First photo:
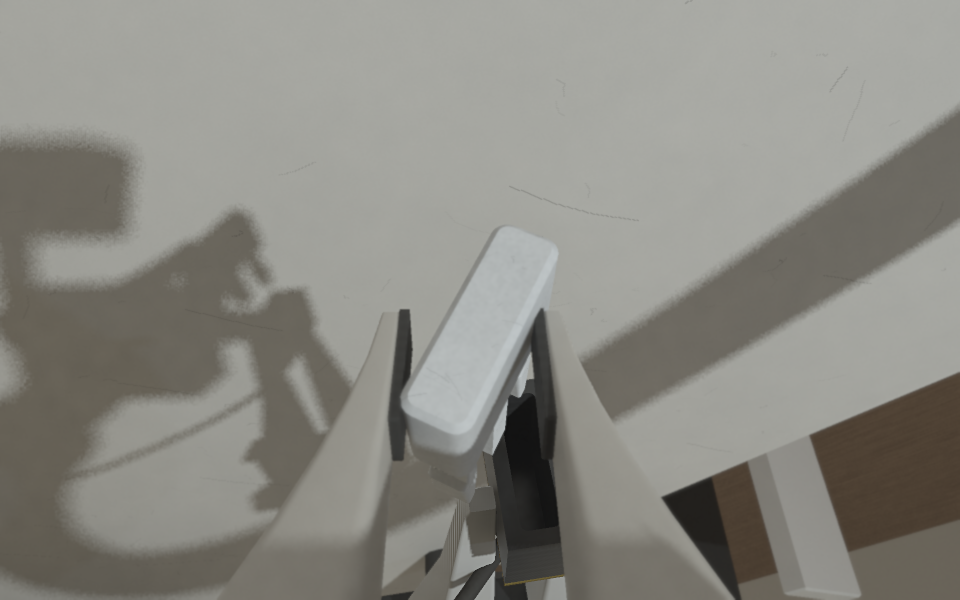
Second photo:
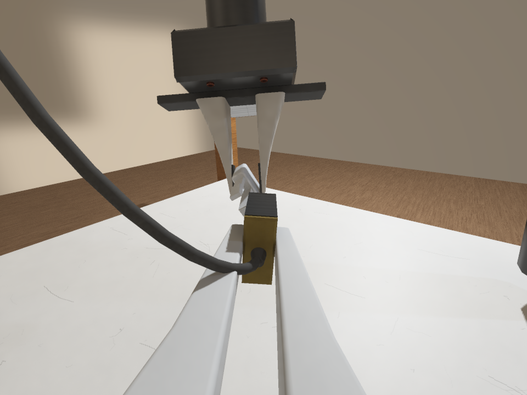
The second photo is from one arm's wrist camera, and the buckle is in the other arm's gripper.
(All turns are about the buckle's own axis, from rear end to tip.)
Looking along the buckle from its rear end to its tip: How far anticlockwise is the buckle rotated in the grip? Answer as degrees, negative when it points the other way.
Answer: -26

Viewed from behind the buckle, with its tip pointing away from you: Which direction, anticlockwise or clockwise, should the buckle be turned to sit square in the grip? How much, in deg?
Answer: Anticlockwise, 26 degrees

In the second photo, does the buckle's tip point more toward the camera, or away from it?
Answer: Toward
